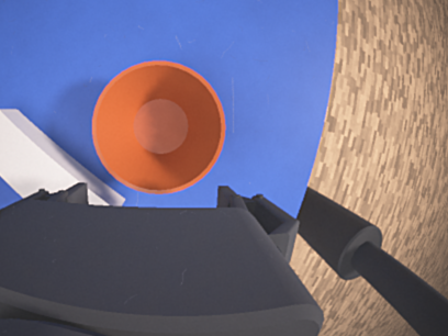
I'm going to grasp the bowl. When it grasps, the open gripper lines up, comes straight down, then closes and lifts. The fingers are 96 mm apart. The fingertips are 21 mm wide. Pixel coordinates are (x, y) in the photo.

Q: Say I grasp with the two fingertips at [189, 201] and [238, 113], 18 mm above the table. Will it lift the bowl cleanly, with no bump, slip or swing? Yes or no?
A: No
